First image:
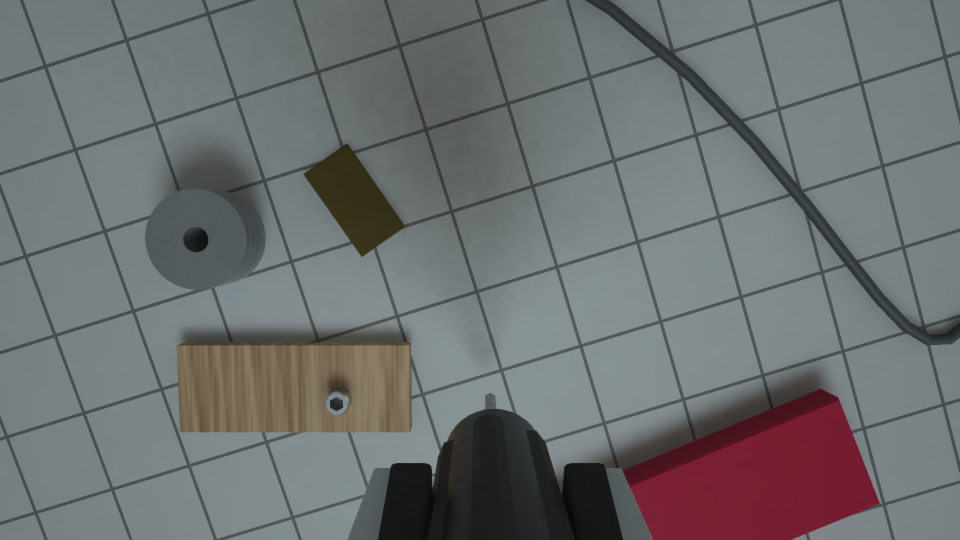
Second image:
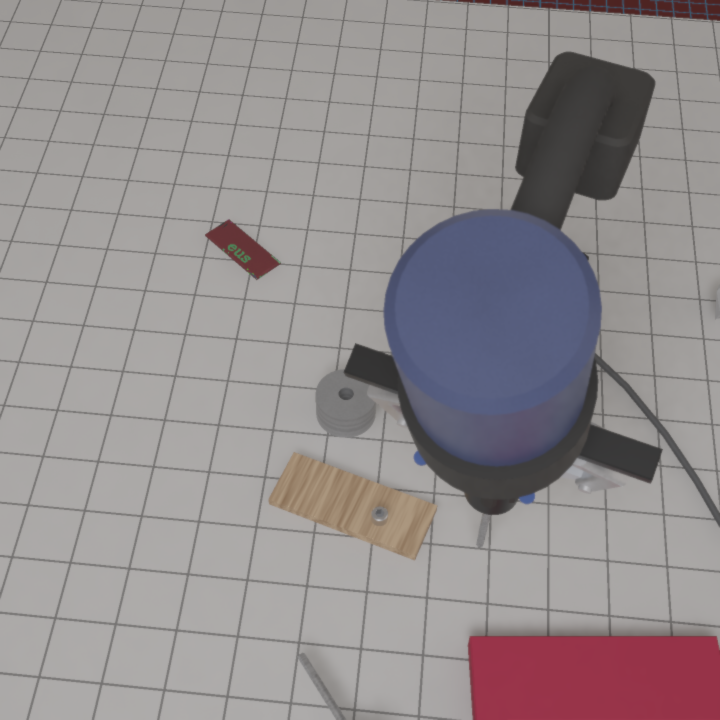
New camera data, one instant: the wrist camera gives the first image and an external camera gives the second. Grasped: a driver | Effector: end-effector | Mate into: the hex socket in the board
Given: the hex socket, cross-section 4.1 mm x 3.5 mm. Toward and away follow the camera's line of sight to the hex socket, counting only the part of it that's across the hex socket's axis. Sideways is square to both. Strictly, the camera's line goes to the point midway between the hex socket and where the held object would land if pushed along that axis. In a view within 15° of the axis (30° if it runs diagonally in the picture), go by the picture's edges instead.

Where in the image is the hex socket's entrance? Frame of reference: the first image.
[336, 404]
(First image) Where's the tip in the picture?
[490, 398]
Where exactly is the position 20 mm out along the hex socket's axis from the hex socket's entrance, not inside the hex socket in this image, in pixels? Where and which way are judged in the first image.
[317, 428]
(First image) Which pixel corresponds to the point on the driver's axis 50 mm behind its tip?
[494, 471]
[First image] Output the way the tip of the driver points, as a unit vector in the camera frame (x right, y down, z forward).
[0.00, -0.08, 1.00]
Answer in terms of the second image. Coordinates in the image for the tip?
[479, 544]
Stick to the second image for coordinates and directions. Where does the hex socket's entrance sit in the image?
[379, 513]
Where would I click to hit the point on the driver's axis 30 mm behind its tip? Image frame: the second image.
[487, 507]
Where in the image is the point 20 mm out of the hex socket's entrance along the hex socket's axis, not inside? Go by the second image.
[381, 488]
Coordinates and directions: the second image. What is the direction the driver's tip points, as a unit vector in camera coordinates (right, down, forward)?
[-0.02, 0.60, 0.80]
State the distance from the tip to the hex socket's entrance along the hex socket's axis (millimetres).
1.2 mm
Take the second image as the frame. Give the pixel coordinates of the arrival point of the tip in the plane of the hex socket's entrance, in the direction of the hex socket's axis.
[479, 546]
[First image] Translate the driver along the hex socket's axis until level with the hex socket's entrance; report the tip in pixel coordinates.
[490, 396]
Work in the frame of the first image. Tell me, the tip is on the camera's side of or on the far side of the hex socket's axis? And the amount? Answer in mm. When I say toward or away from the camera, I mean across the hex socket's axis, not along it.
camera's side, 16.9 mm
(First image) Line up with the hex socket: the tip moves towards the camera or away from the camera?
away
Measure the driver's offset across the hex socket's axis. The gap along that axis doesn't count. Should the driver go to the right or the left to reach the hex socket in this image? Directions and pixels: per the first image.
The left
